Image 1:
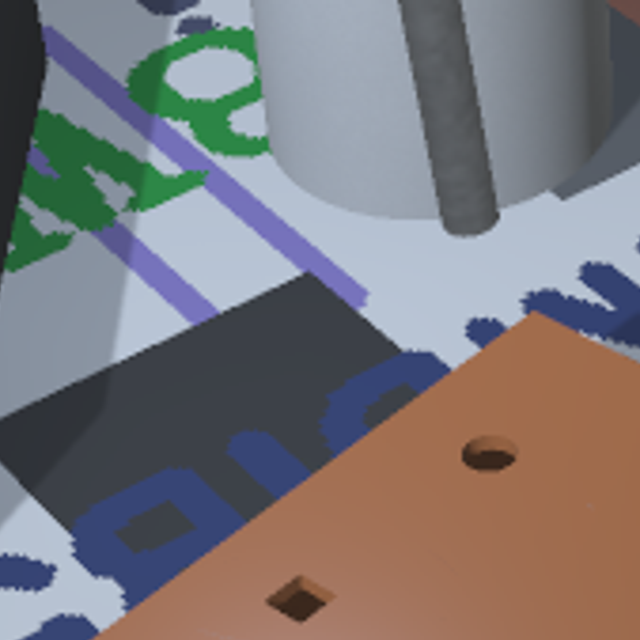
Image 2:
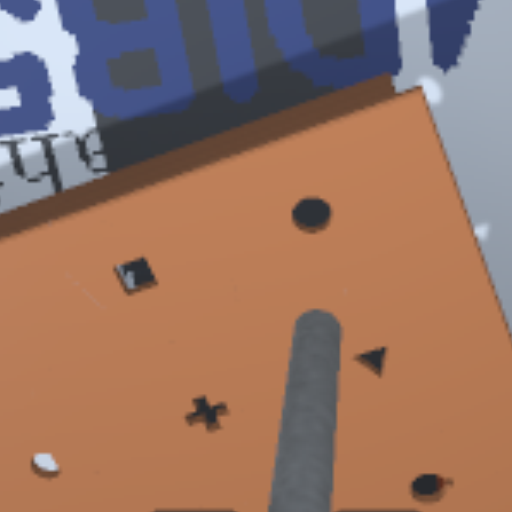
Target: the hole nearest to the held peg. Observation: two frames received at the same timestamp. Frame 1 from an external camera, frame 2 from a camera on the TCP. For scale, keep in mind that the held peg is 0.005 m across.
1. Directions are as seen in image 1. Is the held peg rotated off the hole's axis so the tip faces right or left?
right
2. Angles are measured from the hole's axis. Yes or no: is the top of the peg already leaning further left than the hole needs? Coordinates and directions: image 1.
yes
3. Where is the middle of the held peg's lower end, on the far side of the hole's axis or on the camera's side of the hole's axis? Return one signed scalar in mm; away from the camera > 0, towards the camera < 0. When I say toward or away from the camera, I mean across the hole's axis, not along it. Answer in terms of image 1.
0.0
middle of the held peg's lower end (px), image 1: (470,219)
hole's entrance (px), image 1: (489,453)
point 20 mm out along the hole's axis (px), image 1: (475,276)
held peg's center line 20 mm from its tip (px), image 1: (432,19)
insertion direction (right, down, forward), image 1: [0.08, 0.67, 0.74]
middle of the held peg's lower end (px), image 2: (317,330)
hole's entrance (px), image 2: (312,215)
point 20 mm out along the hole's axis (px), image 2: (316,299)
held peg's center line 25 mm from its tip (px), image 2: (300,500)
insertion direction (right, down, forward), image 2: [0.00, -0.37, 0.93]
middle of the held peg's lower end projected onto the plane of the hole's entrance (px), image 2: (311,214)
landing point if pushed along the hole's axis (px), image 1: (488,453)
